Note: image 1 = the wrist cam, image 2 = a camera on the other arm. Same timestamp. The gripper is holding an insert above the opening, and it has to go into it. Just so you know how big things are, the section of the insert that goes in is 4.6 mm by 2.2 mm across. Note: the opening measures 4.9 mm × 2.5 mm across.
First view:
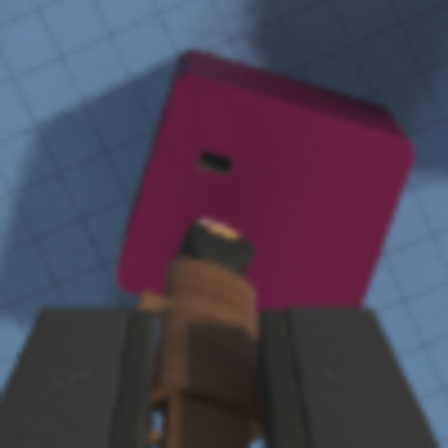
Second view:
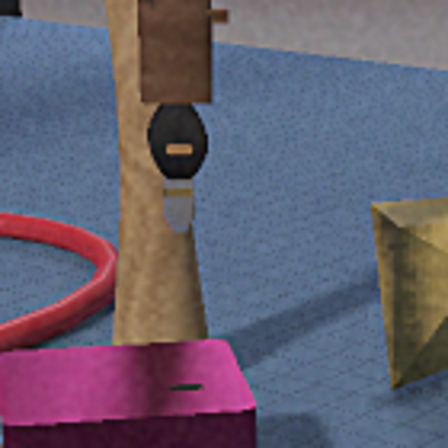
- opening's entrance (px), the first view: (215, 162)
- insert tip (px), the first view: (213, 226)
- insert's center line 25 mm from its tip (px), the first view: (210, 297)
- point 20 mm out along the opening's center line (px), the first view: (216, 202)
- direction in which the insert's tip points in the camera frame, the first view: [0.04, -0.17, 0.98]
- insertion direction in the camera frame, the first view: [0.02, -0.17, 0.98]
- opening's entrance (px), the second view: (187, 387)
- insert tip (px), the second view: (179, 230)
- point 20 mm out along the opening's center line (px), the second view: (182, 264)
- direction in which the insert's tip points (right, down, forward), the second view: [-0.04, 0.93, 0.38]
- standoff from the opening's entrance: 24.7 mm
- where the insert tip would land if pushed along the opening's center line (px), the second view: (185, 383)
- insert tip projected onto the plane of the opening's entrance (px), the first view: (212, 174)

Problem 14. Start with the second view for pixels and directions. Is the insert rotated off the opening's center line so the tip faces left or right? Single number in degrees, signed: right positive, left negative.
-1

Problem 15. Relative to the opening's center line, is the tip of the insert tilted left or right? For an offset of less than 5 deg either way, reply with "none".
none

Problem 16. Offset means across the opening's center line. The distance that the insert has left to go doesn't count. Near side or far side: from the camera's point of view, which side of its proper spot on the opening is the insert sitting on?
Far side

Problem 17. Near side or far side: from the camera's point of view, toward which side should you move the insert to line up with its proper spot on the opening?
Near side

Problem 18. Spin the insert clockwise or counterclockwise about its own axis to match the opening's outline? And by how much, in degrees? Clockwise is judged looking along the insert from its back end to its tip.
Hard to tell from this view: probably between 27 deg clockwise and 10 deg counterclockwise. A closer look or another angle would help.

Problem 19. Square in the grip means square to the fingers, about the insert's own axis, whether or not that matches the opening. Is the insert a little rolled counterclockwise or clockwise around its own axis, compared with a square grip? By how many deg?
Can't tell exactly from this view: somewhere between 32 deg clockwise and 4 deg counterclockwise. A closer look or another angle would help.
